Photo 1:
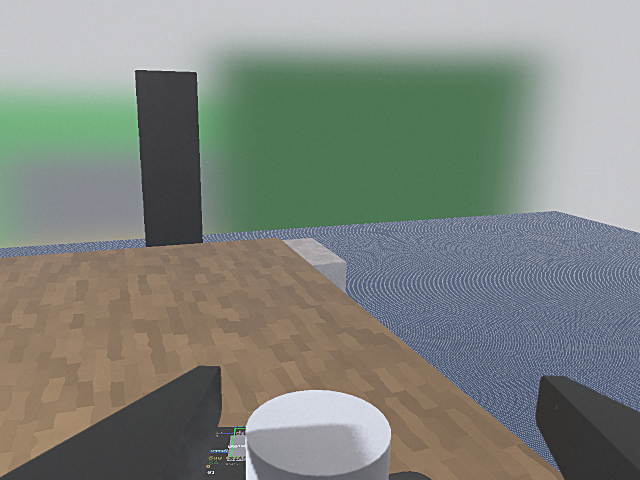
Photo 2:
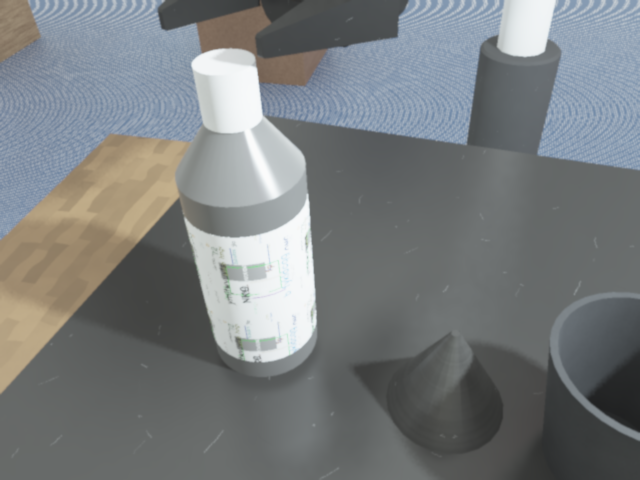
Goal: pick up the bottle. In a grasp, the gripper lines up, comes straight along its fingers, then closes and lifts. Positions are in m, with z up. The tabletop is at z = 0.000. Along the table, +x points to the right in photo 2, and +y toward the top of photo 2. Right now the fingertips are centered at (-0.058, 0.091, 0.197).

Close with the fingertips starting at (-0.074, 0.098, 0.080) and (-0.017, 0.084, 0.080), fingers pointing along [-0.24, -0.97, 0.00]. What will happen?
A finger hits the bottle on the way in.
